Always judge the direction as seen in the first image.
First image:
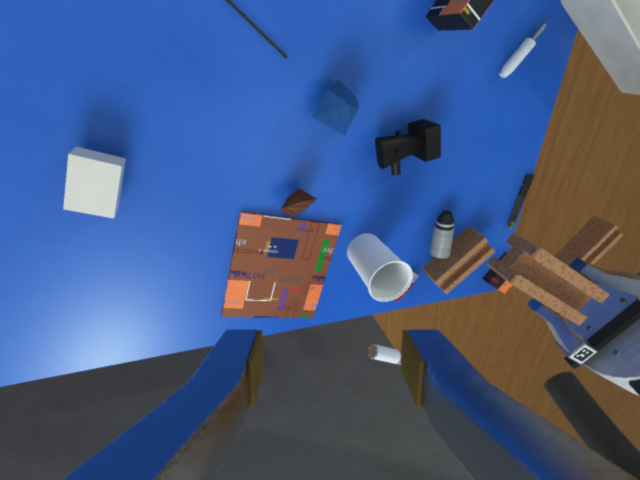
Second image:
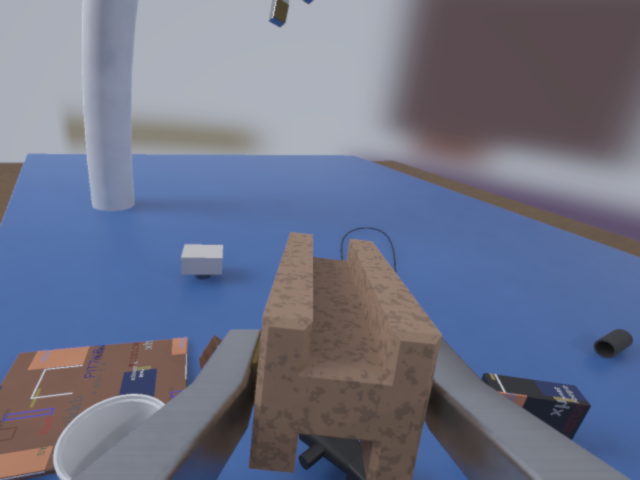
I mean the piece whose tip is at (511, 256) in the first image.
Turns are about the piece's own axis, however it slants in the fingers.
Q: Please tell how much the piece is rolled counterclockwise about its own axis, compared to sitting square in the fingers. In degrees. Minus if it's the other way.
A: 6.6
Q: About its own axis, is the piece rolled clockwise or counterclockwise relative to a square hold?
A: Counterclockwise
